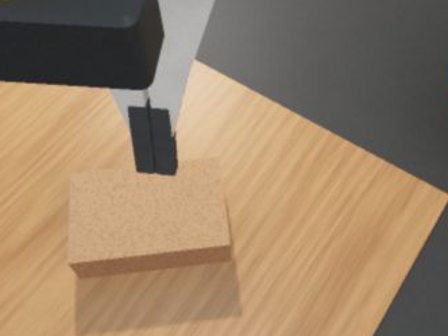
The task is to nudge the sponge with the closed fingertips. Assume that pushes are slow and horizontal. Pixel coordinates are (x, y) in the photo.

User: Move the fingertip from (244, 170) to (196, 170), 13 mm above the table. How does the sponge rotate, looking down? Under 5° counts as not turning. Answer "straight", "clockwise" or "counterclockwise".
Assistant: counterclockwise

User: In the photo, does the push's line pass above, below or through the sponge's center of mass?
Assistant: Above it

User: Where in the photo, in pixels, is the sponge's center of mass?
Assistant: (150, 217)

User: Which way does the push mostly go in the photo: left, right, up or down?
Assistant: left
